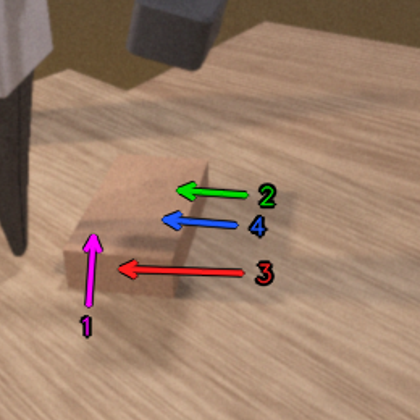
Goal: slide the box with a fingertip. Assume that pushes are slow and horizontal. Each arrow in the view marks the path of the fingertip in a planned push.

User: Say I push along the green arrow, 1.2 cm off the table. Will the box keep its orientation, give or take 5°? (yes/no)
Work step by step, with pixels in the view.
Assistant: The push goes from (245, 195) to (180, 190).
In the view, it goes mostly left.
The center of mass is at (143, 219).
The push's line passes above the center of mass.
Pushing left, above the center of mass, turns it counterclockwise.
Answer: no
